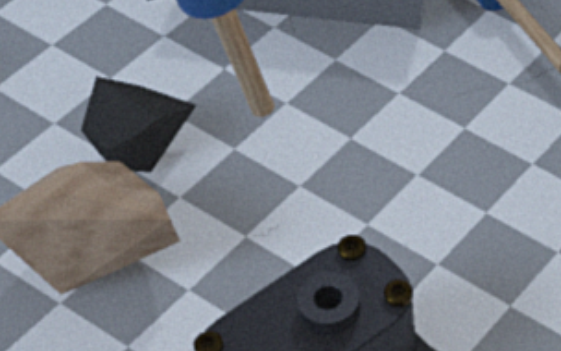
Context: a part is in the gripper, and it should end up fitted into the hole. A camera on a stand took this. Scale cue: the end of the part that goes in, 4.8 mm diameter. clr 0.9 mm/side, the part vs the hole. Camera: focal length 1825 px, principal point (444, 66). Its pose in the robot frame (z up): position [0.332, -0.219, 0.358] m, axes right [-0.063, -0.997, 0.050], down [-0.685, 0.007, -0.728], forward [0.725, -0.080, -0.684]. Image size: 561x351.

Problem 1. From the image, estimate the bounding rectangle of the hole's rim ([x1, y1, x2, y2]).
[313, 285, 342, 309]

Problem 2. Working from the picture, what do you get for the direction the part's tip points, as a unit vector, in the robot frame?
[0.11, -0.24, -0.97]

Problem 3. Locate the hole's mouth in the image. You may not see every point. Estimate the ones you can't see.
(328, 297)

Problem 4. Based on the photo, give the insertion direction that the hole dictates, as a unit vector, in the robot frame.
[0.06, -0.09, -0.99]

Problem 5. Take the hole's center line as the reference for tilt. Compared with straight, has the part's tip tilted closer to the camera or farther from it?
Farther from the camera.

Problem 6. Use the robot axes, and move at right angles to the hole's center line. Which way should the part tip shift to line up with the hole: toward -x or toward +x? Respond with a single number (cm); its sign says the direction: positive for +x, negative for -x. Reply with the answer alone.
+0.18

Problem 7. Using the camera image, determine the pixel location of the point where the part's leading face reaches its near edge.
(264, 116)

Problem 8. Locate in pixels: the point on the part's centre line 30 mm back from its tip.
(221, 10)

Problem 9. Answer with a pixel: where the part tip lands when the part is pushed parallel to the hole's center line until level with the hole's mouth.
(294, 306)

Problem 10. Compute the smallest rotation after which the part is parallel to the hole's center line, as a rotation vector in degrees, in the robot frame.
[9, 3, 0]

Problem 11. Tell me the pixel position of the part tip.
(262, 107)

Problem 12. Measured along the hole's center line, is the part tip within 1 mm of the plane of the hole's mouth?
no
